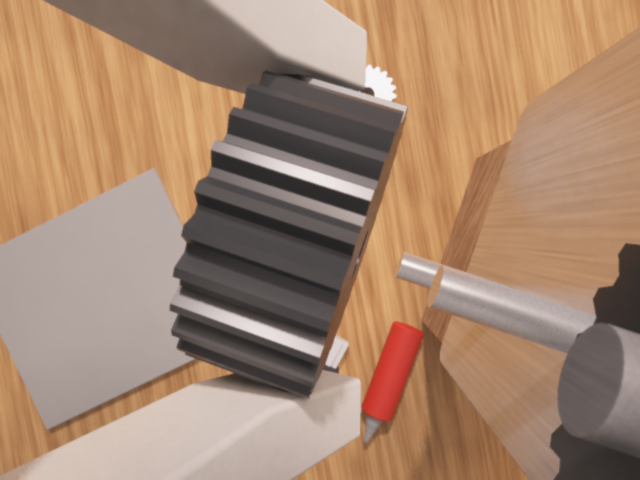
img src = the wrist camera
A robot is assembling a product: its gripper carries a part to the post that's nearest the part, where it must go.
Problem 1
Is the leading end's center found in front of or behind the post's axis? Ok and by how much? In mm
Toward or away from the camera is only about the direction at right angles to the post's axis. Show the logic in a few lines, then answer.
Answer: Leading end at (360, 254), post at (435, 286)
Gap along the axis ≈ 12.4 mm
Pushed straight on, it lands at (443, 282)
Its miss has a component of 6.9 px toward the viewer
Scale that way ≈ 1.44 px/mm
Offset = 6.9 / 1.44 = 4.8 mm
Answer: In front, 4.8 mm

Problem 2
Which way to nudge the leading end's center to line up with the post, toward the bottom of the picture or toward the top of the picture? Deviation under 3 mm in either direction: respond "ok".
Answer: ok

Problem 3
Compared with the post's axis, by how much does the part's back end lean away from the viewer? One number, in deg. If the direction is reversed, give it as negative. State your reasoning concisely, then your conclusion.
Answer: If it were straight, the part would be seen about 87° from end-on
It's seen about 92° from end-on
Its back end leans 92 - 87 = 5° away from the viewer, so its leading end points toward the viewer
Answer: 5
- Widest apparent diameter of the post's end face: 44 px
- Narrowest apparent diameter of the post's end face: 9 px
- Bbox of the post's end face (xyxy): [427, 265, 443, 307]
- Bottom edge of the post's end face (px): (428, 307)
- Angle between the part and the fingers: 58 degrees
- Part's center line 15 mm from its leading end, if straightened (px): (260, 221)
